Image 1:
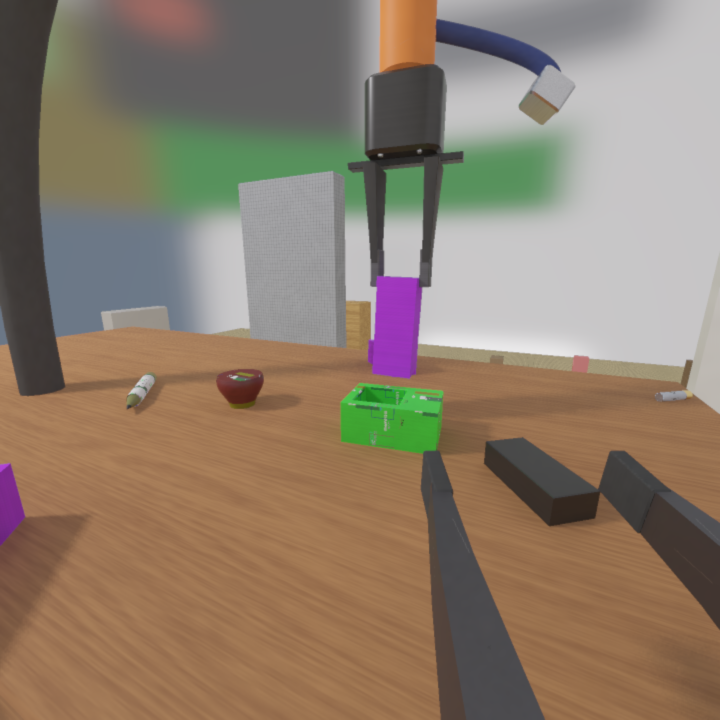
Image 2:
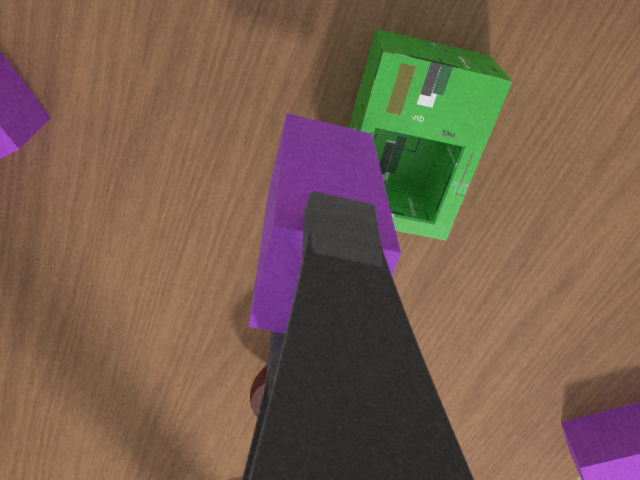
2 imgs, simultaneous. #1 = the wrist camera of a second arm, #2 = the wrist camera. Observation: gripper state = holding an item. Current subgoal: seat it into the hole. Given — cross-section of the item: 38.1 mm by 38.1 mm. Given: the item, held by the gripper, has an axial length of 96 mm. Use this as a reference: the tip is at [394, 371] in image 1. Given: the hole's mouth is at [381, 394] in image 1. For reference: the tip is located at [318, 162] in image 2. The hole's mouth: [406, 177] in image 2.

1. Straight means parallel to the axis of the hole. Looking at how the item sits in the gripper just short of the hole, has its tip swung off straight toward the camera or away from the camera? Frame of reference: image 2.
Its tip has swung 2.0° away from the camera.
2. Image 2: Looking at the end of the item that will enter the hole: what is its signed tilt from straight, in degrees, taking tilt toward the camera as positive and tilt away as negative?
-2.0°
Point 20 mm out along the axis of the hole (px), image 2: [411, 198]
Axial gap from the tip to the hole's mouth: 0.011 m
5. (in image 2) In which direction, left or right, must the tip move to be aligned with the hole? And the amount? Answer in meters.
Right, 0.039 m
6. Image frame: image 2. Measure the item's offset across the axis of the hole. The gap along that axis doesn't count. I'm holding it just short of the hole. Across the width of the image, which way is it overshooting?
To the left.
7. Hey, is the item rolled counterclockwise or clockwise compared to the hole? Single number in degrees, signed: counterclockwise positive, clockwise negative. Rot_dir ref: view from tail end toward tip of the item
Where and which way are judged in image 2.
-1.4
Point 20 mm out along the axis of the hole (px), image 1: [381, 374]
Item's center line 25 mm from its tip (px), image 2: [319, 187]
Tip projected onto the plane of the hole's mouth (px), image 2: [318, 152]
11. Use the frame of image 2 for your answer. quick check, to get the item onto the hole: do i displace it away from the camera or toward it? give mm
away from the camera, 21 mm
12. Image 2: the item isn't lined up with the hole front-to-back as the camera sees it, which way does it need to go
back, away from the camera
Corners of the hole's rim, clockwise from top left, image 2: [375, 128], [463, 147], [433, 222], [352, 206]
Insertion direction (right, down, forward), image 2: [0.00, -0.54, 0.84]
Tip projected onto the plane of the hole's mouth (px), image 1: [394, 381]
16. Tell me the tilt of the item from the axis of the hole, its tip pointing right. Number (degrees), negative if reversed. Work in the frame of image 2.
-0.9
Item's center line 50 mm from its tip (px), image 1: [398, 323]
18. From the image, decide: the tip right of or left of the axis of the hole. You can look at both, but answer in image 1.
Right
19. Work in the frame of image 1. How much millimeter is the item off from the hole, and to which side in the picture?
13 mm to the right
